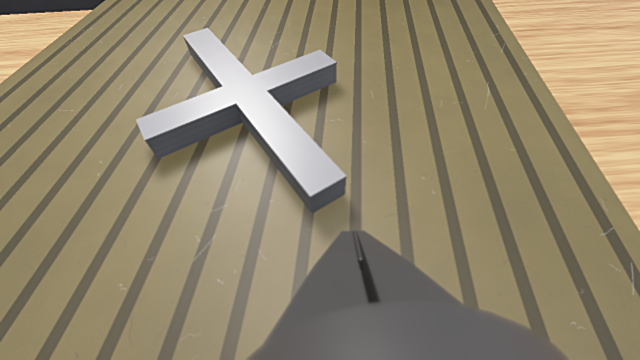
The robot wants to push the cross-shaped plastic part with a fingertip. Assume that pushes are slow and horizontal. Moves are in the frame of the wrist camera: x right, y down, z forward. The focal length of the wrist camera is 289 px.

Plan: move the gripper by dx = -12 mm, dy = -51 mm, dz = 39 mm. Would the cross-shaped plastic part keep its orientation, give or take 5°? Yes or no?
No
